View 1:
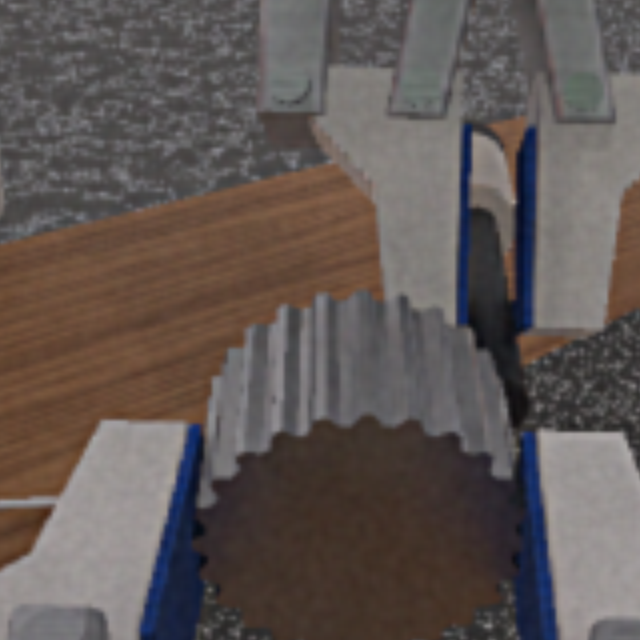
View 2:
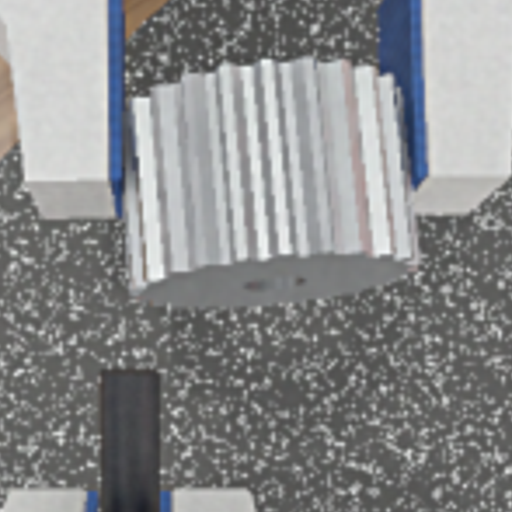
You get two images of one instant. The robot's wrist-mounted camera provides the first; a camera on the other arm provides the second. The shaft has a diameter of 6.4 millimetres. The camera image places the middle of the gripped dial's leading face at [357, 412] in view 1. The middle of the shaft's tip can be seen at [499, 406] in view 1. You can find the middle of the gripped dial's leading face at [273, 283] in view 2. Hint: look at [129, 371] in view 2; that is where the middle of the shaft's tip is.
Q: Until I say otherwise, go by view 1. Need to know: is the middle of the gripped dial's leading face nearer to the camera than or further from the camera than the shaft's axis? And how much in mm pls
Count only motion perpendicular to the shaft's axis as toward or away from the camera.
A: 4 mm nearer
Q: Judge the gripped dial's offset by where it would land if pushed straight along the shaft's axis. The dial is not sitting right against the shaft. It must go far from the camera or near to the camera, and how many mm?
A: Far from the camera, by 4 mm.
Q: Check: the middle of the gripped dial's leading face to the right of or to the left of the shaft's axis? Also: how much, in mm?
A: 15 mm left
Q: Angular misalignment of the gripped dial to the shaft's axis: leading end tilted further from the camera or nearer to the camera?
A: Nearer
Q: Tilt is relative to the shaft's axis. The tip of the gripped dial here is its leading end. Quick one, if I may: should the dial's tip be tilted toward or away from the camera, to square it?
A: Away
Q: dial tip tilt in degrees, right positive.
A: -4
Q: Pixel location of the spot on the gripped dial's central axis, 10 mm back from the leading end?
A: [359, 482]
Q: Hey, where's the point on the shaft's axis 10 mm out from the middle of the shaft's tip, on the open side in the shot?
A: [505, 452]
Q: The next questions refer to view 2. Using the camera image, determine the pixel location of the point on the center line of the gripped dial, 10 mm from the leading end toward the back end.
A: [264, 187]
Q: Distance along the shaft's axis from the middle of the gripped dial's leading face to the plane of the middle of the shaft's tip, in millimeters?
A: 9 mm
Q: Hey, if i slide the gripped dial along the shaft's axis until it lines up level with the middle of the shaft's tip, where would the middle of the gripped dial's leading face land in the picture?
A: [272, 374]
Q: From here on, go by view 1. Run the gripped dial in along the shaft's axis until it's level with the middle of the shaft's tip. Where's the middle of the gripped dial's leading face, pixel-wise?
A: [361, 371]
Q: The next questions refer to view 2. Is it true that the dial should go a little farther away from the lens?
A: Yes
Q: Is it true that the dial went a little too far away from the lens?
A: No
